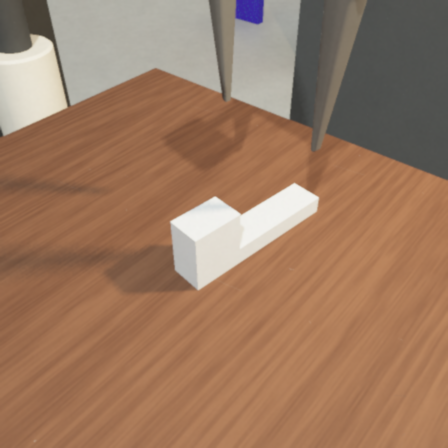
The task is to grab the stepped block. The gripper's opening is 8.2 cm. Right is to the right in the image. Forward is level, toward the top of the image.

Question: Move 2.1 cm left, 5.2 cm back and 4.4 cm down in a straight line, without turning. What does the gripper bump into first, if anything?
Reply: Nothing
